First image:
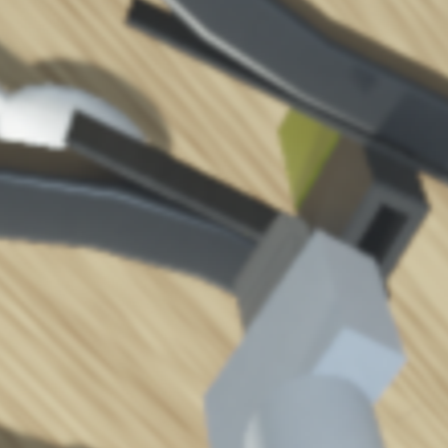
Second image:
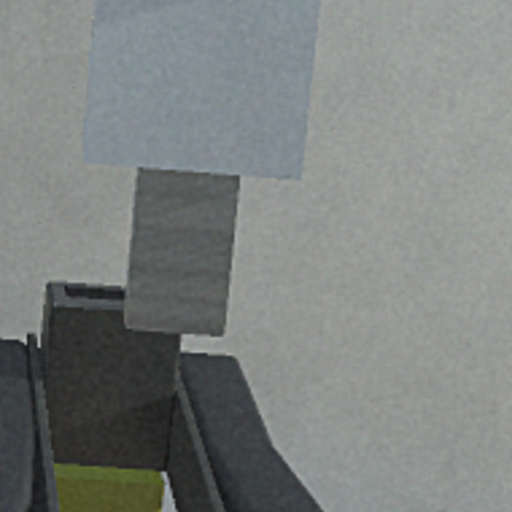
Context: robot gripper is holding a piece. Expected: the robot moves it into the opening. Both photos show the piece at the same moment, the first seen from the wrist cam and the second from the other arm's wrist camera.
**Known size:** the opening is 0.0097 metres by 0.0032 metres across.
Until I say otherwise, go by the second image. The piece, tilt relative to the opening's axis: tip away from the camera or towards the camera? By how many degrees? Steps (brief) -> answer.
Tip at (172, 328)
20 mm back along its center line: (193, 115)
If it were straight, that would be at (196, 116)
The difference has a component of 0.5 px away from the camera
At about 2.08 px/mm, that's 0.5 / 2.08 = 0.2 mm
Its rear end leans asin(0.2 / 20) = 1° that way, so its tip points towards the camera
=> Towards, 1°
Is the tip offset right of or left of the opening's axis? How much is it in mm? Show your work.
Tip at (172, 328), opening at (114, 295)
Gap along the axis ≈ 0.2 mm
Pushed straight in, it lands at (172, 330)
Its miss has a component of 62.0 px right
Scale that way ≈ 10.64 px/mm
Offset = 62.0 / 10.64 = 5.8 mm
=> Right, 5.8 mm
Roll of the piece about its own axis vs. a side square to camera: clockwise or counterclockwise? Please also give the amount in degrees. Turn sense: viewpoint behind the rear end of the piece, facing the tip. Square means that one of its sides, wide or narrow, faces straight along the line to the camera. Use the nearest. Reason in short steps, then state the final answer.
Across its tip, its midline runs from (126, 324) to (220, 332)
Square to the camera, that would run from (126, 322) to (220, 334)
So it's rolled about 7° counterclockwise
=> Counterclockwise, 7°
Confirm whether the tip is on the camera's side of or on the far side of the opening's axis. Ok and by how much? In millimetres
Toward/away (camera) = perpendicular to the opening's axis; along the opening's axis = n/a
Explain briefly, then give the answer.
The second image: tip at (172, 328), opening at (114, 295)
The first image: tip at (268, 251), opening at (371, 249)
Let g be the gap along the axis, d the offset away from the second image's camera, and s the offset to the right in the second image
s ≈ 5.8 mm
In the second image it looks -2.3 mm out along the axis: 0.95 g + 0.32 d - 0.01 s = -2.3
In the first image it looks -9.4 mm across the axis (right is positive): 0.59 d - 0.81 s = -9.4
Solving: g = 0.3 mm, d = -8.0 mm
=> Camera's side, 8.0 mm
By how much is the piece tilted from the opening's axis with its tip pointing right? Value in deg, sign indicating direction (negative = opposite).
1
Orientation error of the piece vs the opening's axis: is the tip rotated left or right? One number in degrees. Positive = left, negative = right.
-1
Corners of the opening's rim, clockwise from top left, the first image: (381, 202), (411, 215), (362, 296), (332, 284)
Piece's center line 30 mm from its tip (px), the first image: (307, 415)
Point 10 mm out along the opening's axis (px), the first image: (386, 299)
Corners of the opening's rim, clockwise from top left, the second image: (63, 286), (160, 293), (165, 304), (66, 296)
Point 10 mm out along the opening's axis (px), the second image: (124, 196)
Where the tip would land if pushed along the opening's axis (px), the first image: (268, 249)
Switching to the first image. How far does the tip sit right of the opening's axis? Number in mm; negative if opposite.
-9.6
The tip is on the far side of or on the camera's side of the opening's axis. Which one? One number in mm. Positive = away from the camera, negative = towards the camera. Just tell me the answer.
-2.5
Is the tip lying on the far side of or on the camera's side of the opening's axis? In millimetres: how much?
Camera's side, 2.5 mm
